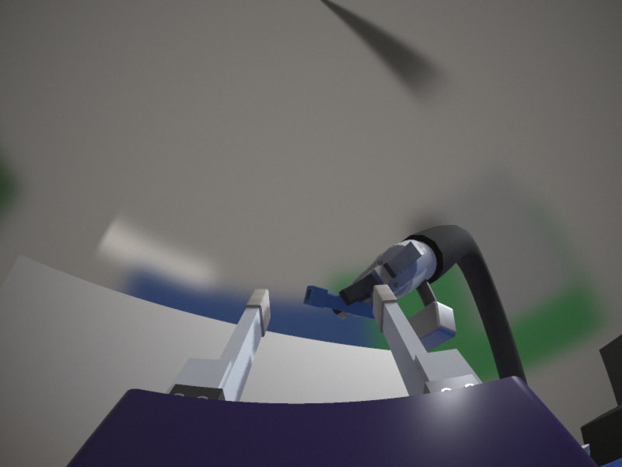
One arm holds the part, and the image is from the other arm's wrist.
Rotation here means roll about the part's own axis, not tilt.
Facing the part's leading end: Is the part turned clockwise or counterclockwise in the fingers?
clockwise

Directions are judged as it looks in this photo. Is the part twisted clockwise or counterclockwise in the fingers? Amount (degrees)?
clockwise, 31°

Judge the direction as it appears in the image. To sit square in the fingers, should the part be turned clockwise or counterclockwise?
counterclockwise

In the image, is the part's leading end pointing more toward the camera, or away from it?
toward
